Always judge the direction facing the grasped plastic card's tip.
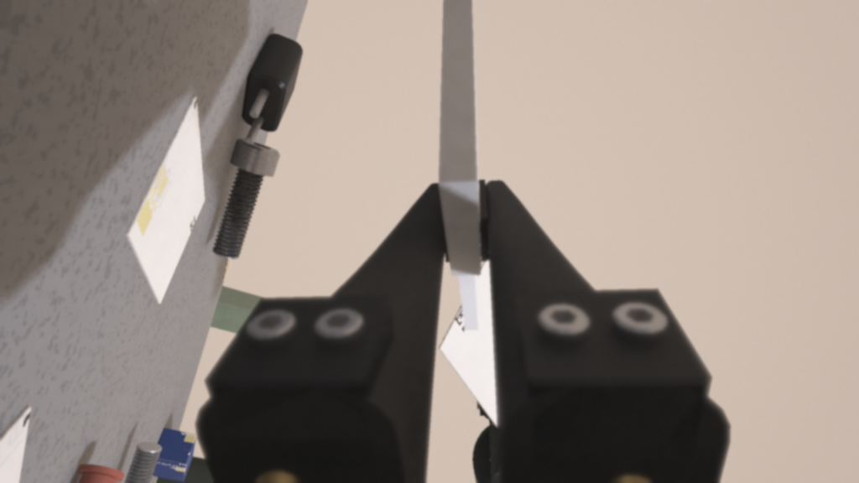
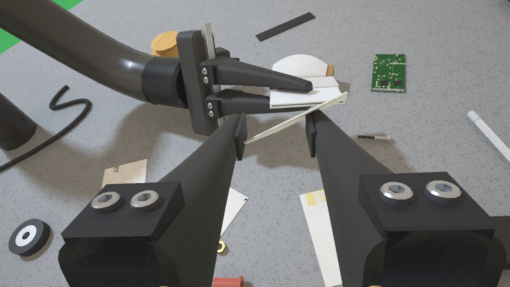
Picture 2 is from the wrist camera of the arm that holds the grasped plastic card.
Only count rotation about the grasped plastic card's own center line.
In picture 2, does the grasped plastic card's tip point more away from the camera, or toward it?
Away
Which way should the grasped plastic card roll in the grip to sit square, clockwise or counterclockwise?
Counterclockwise
